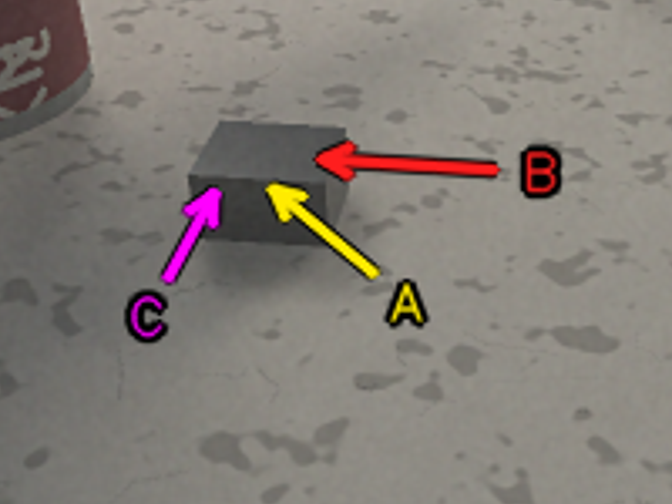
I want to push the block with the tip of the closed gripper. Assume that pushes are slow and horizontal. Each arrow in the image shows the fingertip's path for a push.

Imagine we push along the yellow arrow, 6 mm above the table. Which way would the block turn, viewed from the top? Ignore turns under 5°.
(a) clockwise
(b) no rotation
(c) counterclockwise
c
